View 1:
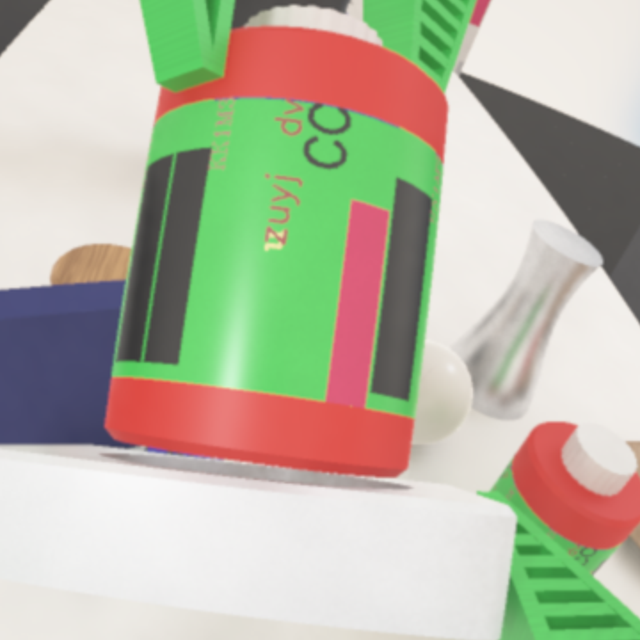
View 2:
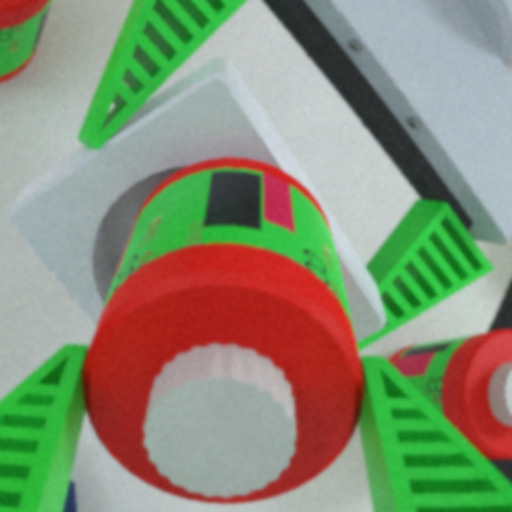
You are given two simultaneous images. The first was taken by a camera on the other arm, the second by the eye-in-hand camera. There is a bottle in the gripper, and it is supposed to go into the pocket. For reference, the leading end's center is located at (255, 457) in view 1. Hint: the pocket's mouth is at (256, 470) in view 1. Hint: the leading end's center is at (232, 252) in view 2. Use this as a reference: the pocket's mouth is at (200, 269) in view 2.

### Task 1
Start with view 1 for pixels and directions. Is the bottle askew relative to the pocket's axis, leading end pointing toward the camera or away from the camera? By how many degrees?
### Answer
Away, 0.8°
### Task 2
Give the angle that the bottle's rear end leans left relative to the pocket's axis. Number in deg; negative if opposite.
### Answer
-1.8
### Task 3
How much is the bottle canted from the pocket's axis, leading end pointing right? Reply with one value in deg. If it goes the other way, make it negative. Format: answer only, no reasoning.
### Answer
-1.8
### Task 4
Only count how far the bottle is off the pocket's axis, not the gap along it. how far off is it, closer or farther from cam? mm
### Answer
closer, 12 mm
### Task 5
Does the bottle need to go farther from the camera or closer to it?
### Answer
Farther from the camera, by 12 mm.
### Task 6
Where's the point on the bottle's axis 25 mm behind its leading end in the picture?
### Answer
(272, 330)
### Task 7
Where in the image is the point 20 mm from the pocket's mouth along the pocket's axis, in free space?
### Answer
(266, 375)
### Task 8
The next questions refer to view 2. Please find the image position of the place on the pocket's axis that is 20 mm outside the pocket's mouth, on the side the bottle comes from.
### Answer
(196, 302)
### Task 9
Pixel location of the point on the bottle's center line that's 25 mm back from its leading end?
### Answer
(229, 291)
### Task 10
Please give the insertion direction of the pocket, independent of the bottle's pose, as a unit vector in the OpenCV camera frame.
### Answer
[-0.01, -0.46, 0.89]
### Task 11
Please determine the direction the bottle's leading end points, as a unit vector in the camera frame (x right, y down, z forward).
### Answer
[0.00, -0.43, 0.90]
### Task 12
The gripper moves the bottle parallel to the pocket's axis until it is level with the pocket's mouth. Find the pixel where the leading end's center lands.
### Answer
(232, 247)
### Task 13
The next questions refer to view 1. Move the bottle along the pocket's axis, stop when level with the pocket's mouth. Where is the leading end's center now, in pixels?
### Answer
(253, 472)
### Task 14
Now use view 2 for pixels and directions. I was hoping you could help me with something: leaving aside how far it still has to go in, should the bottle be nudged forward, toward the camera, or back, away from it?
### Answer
back
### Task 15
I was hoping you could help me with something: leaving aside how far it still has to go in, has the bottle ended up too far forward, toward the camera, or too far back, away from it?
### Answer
forward
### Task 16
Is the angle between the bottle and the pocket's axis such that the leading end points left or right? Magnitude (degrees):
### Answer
Right, 0.7°
